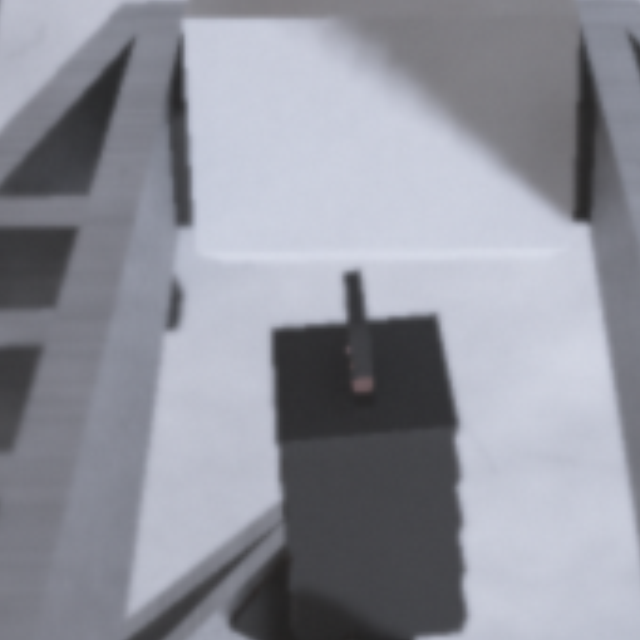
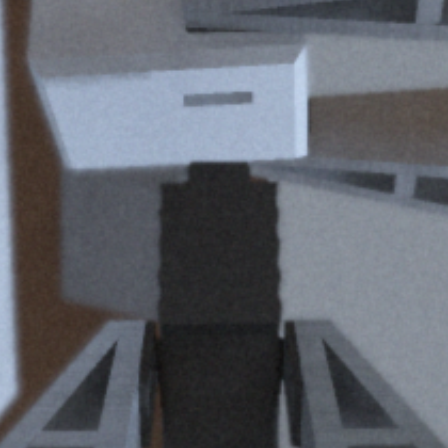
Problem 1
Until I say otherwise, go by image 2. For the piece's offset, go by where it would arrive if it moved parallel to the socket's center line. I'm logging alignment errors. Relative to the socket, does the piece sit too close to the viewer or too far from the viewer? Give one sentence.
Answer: It sits too far from the viewer.
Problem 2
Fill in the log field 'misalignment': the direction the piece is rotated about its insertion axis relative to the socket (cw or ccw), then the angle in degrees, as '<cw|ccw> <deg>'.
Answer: cw 4.2
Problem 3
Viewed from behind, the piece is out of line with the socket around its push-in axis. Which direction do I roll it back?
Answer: Counterclockwise
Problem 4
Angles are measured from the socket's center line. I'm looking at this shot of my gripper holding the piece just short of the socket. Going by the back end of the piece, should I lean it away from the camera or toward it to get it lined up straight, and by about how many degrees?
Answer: Toward the camera, 2.5°
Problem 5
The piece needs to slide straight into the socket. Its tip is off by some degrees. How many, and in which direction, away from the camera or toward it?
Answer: 2.5 degrees, toward the camera.
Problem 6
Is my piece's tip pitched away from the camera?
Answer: No.
